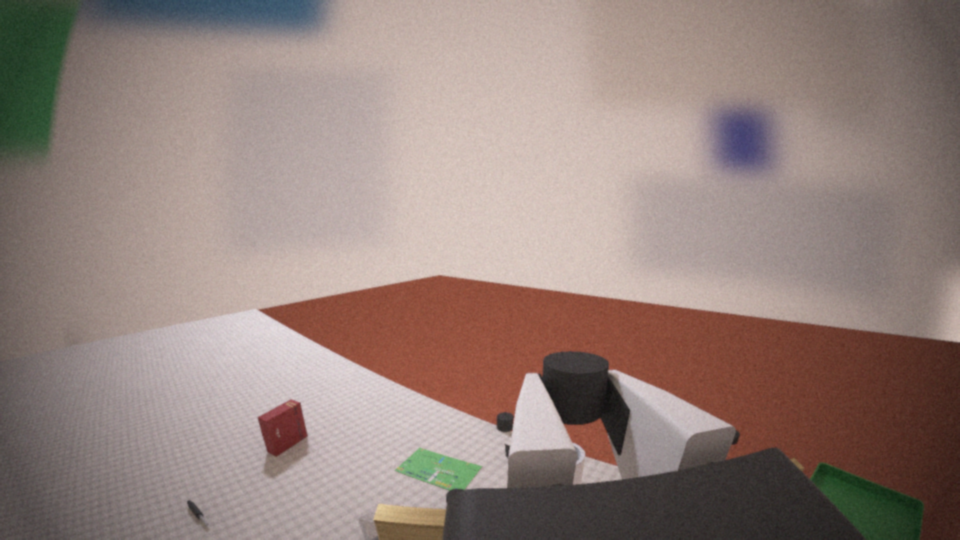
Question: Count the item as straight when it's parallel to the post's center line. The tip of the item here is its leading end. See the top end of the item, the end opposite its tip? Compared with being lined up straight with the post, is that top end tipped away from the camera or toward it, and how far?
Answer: Away from the camera, 3 degrees.
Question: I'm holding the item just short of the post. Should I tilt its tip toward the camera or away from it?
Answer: Away from the camera.
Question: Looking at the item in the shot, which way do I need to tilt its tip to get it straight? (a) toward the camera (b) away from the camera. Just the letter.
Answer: b
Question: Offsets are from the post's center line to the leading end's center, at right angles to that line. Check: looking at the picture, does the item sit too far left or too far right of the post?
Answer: Too far right
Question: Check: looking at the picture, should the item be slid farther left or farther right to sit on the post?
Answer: Farther left
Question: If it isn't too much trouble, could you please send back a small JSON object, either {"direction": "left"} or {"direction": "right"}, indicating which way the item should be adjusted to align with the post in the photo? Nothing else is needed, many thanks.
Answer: {"direction": "left"}
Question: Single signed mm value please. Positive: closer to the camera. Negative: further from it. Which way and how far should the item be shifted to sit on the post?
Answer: -6.3
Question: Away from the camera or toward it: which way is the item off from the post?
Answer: toward
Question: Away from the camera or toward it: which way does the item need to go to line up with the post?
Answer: away
